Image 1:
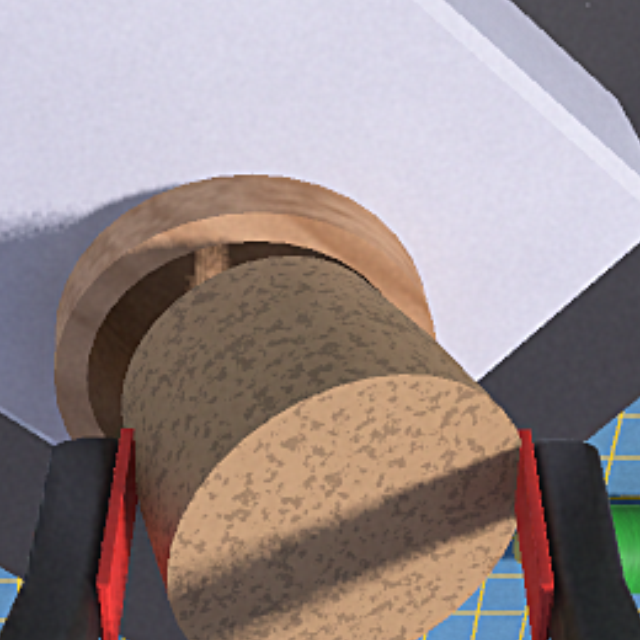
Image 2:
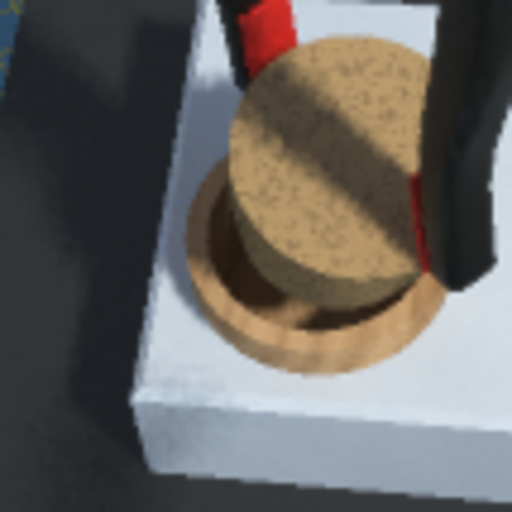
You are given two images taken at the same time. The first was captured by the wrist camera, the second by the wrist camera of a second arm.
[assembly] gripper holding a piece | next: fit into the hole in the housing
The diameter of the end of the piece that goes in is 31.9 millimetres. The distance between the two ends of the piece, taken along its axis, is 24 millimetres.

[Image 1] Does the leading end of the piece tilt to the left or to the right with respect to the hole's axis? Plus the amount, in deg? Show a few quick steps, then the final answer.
Leading end at (261, 379)
20 mm back along its center line: (338, 508)
If it were straight, that would be at (279, 516)
The difference has a component of 59.5 px to the right
At about 11.36 px/mm, that's 59.5 / 11.36 = 5.2 mm
Its tail end leans asin(5.2 / 20) = 15° that way, so its leading end points to the left
=> 15 degrees left
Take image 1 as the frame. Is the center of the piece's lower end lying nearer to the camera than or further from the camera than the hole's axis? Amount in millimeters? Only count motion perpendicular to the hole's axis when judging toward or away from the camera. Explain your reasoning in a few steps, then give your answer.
Image 1: leading end at (261, 379), hole at (248, 376)
Image 2: leading end at (336, 212), hole at (319, 231)
Let g be the gap along the axis, d the offset away from image 1's camera, and s the offset to the right in image 1
s ≈ 1.2 mm
In image 1 it looks 0.4 mm out along the axis: 0.6 g + 0.8 d = 0.4
In image 2 it looks 2.5 mm out along the axis: 0.51 g - 0.54 d - 0.67 s = 2.5
Solving: g = 3.9 mm, d = -2.4 mm
=> 2.4 mm nearer
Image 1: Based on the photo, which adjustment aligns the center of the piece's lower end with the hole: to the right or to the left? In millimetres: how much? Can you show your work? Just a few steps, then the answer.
Leading end at (261, 379), hole at (248, 376)
Gap along the axis ≈ 3.9 mm
Pushed straight in, it lands at (258, 355)
Its miss has a component of 11.9 px to the right
Scale that way ≈ 10.06 px/mm
Offset = 11.9 / 10.06 = 1.2 mm
=> 1.2 mm left
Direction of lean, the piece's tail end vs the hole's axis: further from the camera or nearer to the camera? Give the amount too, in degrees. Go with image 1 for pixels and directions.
2 degrees further
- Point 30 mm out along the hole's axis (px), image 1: (275, 587)
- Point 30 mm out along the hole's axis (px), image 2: (310, 113)
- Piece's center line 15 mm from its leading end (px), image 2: (350, 176)
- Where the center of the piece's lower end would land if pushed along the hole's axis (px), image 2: (337, 226)
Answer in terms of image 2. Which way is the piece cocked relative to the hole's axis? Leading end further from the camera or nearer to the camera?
Further
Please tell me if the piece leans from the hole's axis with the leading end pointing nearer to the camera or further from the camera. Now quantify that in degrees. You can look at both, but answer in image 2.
13 degrees further
